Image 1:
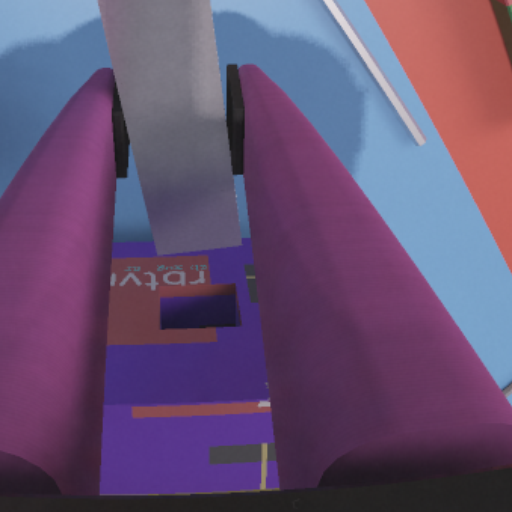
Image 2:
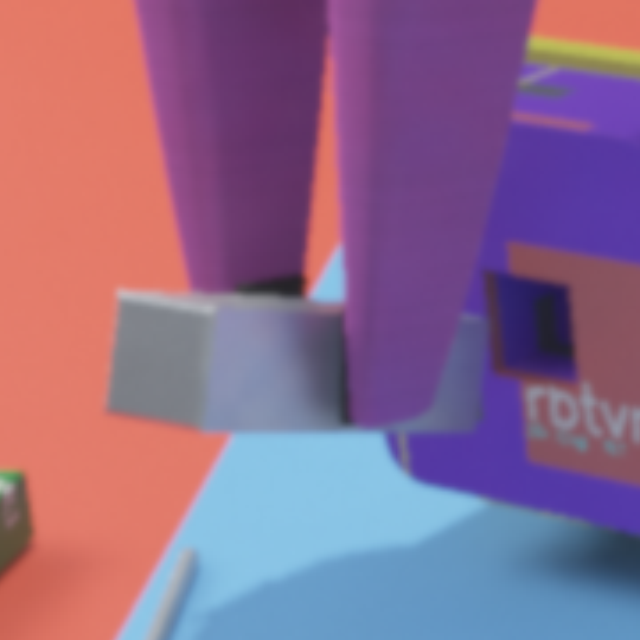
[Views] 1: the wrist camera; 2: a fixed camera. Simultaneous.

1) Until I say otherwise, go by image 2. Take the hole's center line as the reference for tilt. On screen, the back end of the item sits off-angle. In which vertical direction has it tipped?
Up
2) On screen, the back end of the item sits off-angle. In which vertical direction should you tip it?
Down
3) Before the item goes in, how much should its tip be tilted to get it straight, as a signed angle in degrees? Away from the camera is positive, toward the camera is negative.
-15.9°
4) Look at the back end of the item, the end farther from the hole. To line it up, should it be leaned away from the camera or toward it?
Away
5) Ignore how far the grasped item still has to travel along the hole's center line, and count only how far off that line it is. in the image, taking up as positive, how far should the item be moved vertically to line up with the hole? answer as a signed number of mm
-1 mm
